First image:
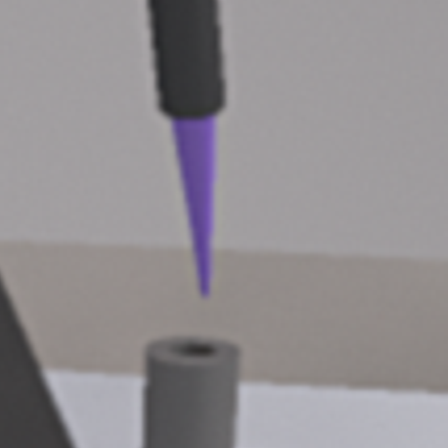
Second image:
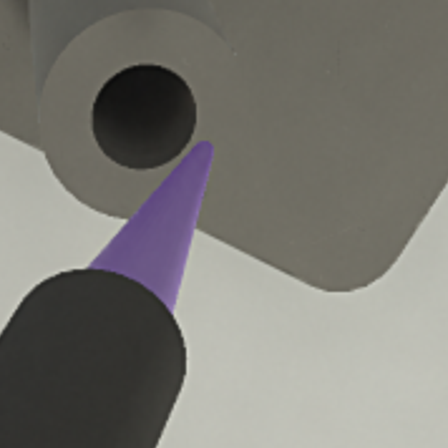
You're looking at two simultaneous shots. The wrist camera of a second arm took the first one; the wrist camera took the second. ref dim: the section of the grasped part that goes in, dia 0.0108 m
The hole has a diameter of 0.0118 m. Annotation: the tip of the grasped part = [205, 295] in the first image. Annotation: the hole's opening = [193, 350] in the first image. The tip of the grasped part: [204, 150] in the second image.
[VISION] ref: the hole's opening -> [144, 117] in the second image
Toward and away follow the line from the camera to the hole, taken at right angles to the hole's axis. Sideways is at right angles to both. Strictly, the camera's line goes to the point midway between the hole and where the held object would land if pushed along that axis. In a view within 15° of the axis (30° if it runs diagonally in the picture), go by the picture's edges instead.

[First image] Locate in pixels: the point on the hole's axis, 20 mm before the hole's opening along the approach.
[195, 269]
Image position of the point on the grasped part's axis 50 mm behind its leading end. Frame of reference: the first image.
[191, 100]
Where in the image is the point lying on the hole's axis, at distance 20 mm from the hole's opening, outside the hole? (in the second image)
[159, 173]
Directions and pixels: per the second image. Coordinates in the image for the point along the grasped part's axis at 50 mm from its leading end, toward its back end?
[92, 361]
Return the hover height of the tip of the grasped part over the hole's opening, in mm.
12.7 mm
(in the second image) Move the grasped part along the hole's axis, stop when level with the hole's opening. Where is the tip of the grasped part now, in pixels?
[192, 116]
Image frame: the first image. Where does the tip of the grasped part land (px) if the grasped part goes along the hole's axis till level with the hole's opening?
[203, 344]
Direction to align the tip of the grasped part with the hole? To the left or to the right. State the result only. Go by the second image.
left
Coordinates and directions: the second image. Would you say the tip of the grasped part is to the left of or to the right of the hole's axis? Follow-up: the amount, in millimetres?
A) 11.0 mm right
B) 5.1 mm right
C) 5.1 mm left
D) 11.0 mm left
B
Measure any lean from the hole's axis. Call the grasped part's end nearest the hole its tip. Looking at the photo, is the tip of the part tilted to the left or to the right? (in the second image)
To the right.
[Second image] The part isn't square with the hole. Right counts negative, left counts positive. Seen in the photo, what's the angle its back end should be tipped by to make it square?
-17°
